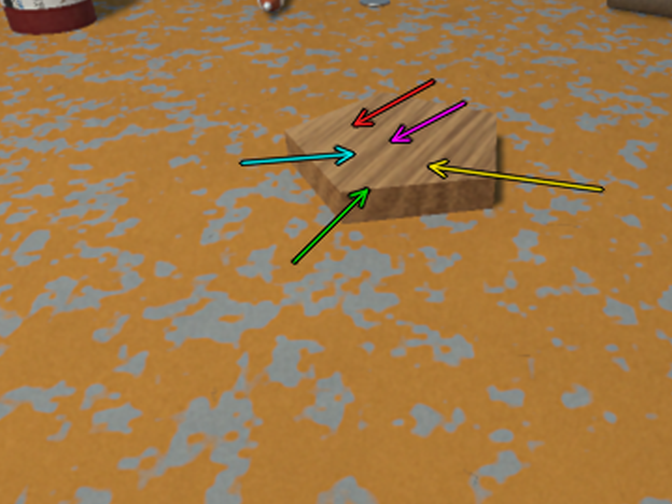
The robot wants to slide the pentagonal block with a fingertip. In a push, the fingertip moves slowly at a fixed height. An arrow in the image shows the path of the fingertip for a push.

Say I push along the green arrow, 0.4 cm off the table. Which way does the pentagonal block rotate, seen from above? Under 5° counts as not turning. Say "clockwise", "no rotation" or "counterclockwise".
no rotation
